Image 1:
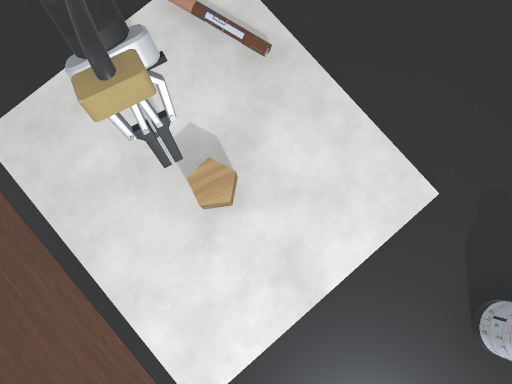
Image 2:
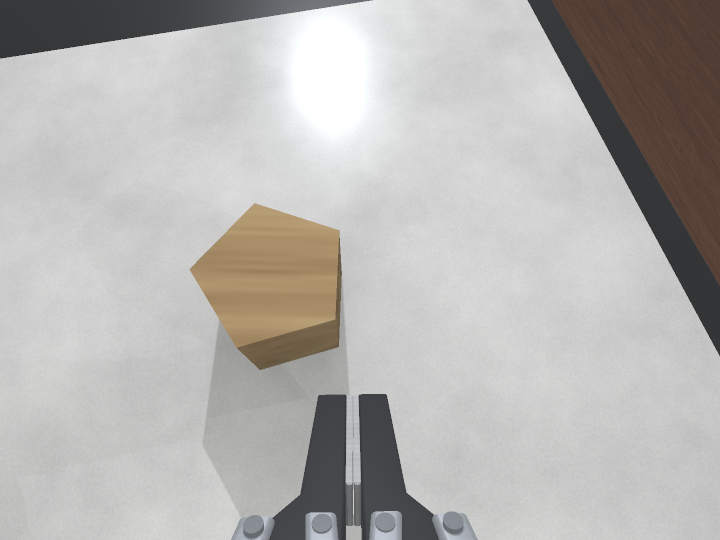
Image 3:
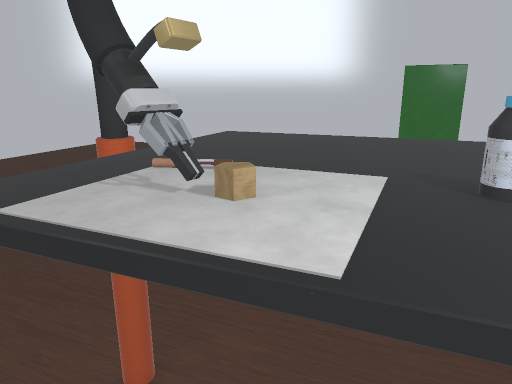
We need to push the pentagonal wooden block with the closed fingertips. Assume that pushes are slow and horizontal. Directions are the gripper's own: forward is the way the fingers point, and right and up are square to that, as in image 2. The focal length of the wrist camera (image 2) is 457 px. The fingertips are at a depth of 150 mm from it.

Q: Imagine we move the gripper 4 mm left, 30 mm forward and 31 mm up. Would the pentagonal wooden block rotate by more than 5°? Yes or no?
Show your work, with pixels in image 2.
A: The push goes from [352, 413] to [340, 289].
In image 2, it goes mostly up.
The center of mass is at [280, 291]. Projected to the push's height, it's at [278, 287].
The push's line passes right of the center of mass.
Pushing up, right of the center of mass, turns it counterclockwise.
Answer: Yes
